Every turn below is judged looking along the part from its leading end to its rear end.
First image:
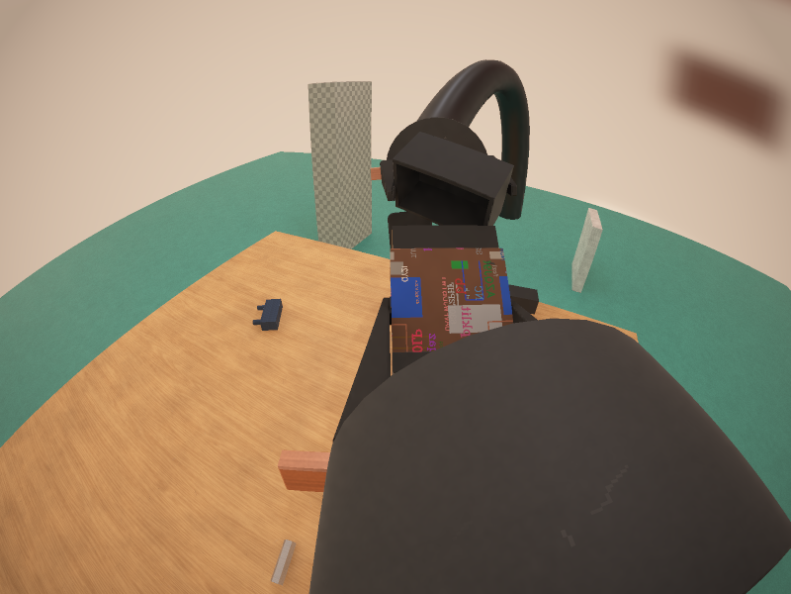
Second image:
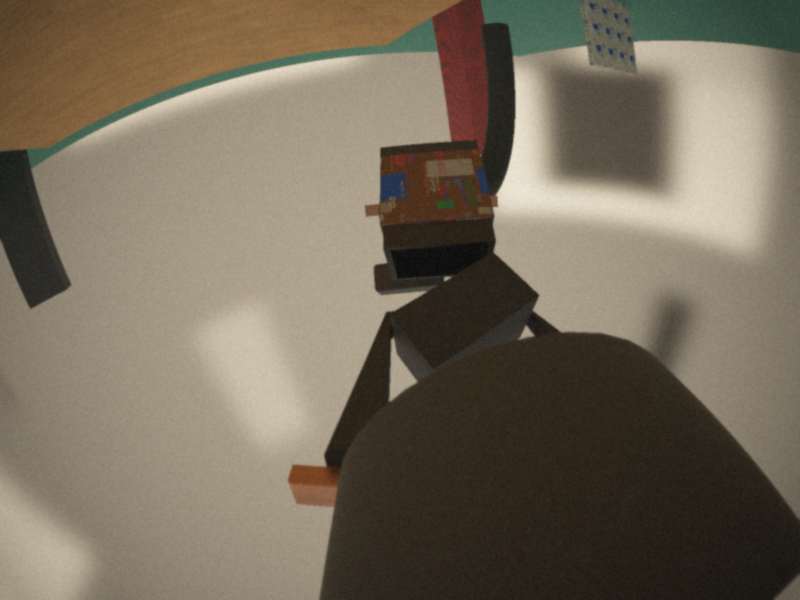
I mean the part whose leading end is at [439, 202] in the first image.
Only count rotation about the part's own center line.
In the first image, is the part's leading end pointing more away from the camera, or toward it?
Toward
